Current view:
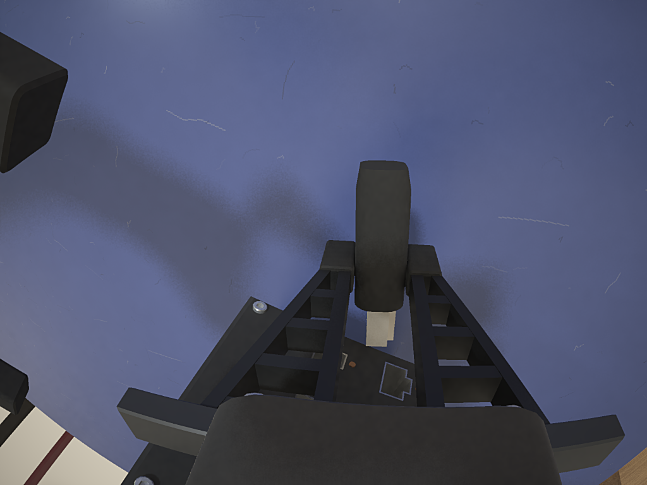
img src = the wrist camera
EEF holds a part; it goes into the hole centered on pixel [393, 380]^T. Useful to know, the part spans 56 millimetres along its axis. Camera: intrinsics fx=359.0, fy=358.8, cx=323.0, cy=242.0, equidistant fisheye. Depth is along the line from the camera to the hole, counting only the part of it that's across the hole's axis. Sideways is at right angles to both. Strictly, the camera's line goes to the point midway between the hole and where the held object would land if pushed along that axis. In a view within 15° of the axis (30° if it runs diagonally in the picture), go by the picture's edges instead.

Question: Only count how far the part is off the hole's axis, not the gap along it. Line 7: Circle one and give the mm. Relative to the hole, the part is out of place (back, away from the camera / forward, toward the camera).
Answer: Back, away from the camera, 9.0 mm
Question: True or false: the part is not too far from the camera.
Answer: False
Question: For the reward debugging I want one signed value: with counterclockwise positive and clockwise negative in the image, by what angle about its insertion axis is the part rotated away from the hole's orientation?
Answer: 8°
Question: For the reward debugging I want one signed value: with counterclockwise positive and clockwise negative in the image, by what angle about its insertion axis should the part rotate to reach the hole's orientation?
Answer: -8°
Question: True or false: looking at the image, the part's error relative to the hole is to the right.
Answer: False
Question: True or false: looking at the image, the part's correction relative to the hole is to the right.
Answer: True
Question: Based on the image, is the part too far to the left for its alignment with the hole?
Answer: Yes
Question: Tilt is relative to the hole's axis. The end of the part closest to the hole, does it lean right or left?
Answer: It leans right.
